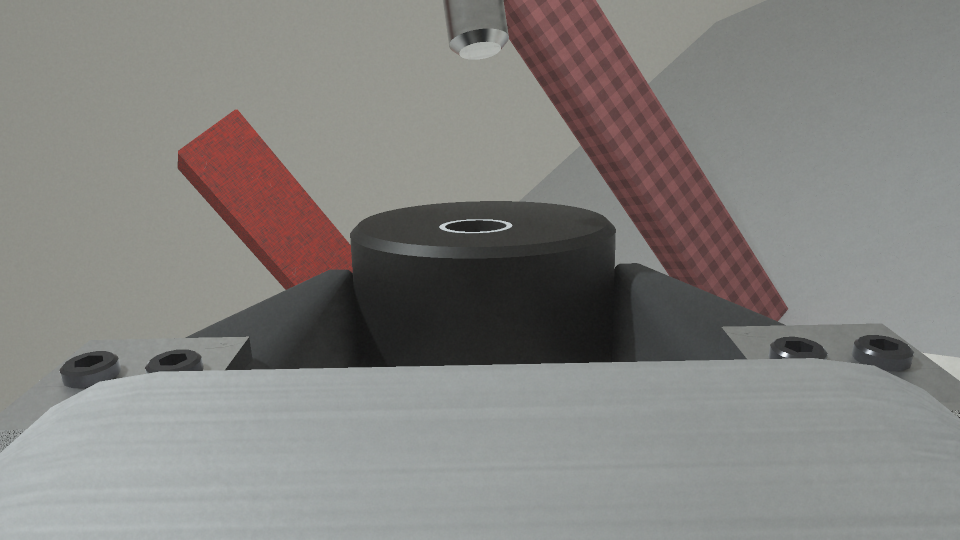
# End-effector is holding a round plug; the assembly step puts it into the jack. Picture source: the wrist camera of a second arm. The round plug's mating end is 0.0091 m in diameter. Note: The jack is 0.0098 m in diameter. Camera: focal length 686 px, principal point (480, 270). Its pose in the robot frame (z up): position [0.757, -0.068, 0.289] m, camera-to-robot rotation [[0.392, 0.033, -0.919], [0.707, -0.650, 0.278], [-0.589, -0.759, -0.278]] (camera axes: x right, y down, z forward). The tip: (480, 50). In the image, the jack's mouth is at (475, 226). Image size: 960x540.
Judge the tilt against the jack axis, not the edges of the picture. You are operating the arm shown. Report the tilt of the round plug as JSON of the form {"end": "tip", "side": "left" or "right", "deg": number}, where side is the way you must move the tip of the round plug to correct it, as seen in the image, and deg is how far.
{"end": "tip", "side": "left", "deg": 7}
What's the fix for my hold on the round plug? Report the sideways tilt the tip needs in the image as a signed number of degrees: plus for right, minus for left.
-7°
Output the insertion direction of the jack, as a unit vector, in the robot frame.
[-0.19, -0.55, -0.82]
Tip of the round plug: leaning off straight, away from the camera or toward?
Toward
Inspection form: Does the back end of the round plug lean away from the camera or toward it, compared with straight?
The back end leans 19° away from the camera.
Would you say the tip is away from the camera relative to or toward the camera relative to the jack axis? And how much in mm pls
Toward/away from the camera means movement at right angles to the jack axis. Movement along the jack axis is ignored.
Away, 1 mm
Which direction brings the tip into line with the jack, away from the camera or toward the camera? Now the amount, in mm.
Toward, 1 mm
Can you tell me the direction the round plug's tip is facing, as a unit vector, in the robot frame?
[0.16, -0.57, -0.81]
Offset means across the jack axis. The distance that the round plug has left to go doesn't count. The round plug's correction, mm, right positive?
-1 mm
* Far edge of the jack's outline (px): (475, 220)
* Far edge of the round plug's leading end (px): (481, 59)
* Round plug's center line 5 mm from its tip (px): (475, 19)
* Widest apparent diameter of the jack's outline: 61 px
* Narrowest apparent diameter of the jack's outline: 12 px
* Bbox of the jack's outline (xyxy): [445, 220, 506, 232]
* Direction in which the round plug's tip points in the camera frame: [0.14, 0.99, -0.08]
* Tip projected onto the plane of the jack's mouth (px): (483, 225)
